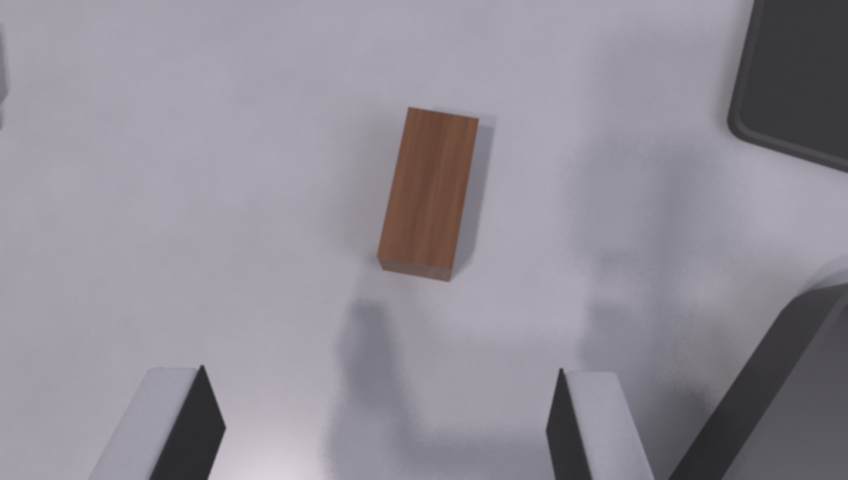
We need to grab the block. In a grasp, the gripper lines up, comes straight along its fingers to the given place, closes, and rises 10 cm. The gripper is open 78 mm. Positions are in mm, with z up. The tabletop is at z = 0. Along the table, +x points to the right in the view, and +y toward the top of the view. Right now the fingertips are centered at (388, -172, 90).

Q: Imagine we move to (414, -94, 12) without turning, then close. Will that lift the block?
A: Yes.
